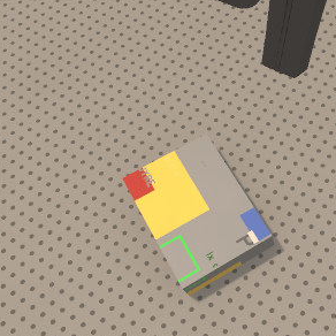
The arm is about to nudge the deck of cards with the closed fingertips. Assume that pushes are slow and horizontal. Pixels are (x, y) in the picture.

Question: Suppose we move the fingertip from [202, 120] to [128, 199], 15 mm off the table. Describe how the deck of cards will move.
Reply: It slides, and turns counterclockwise by about 20° (seen from above).
